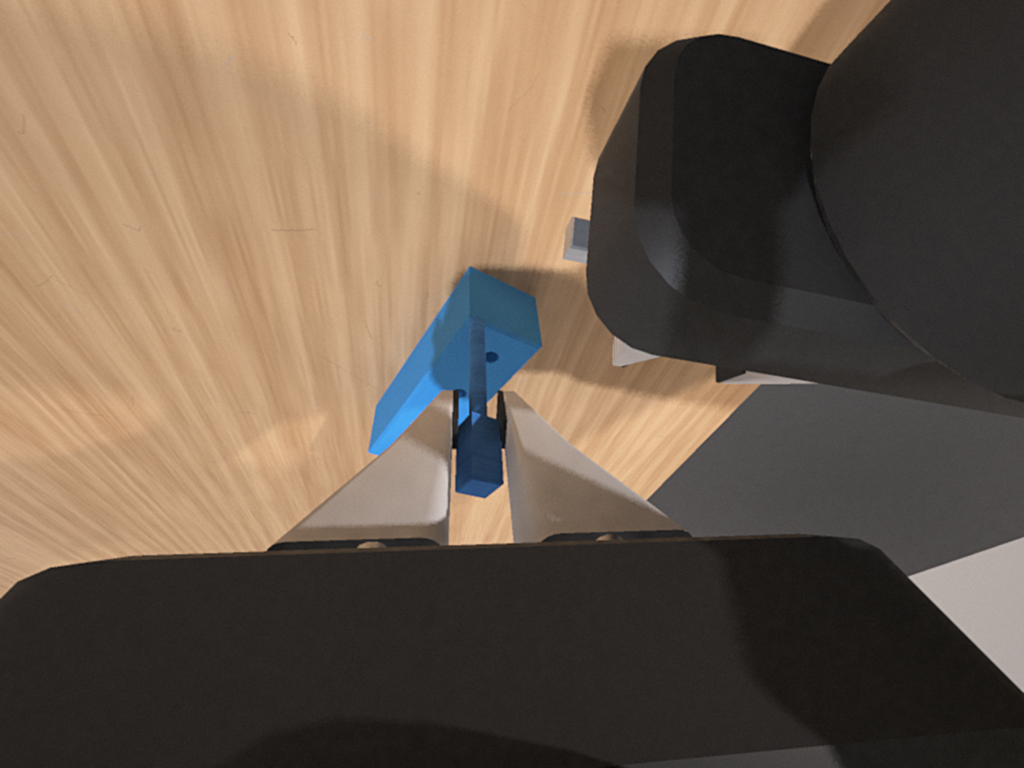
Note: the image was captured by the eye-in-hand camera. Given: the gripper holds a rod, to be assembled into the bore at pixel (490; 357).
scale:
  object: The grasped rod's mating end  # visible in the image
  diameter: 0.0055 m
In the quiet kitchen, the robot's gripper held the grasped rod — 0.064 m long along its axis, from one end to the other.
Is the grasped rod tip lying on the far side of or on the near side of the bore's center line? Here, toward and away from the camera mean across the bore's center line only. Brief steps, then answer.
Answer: Tip at (477, 321), bore at (490, 357)
Gap along the axis ≈ 6.9 mm
Pushed straight in, it lands at (477, 308)
Its miss has a component of 48.9 px to the near side
Scale that way ≈ 1.83 px/mm
Offset = 48.9 / 1.83 = 26.7 mm
=> Near side

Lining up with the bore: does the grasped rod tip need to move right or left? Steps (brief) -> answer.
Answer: Tip at (477, 321), bore at (490, 357)
Gap along the axis ≈ 6.9 mm
Pushed straight in, it lands at (477, 308)
Its miss has a component of 12.4 px left
Scale that way ≈ 2.56 px/mm
Offset = 12.4 / 2.56 = 4.8 mm
=> Right

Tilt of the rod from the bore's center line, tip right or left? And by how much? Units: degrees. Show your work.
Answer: Tip at (477, 321)
50 mm back along its center line: (478, 442)
If it were straight, that would be at (478, 442)
The difference has a component of 0.0 px right
At about 3.53 px/mm, that's 0.0 / 3.53 = 0.0 mm
Its rear end leans asin(0.0 / 50) = 0° that way
=> 0°
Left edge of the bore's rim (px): (482, 358)
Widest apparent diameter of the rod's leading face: 13 px
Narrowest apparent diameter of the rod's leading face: 10 px
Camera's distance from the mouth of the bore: 18.2 cm
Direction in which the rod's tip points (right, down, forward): [-0.06, -0.77, 0.64]
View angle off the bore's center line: 48°
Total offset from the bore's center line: 27.2 mm
